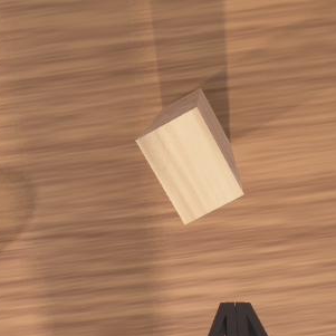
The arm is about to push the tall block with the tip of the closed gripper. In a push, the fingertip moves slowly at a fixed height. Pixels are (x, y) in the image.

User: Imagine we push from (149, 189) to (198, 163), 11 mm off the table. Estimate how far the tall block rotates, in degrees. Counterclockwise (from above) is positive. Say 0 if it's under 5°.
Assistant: 19
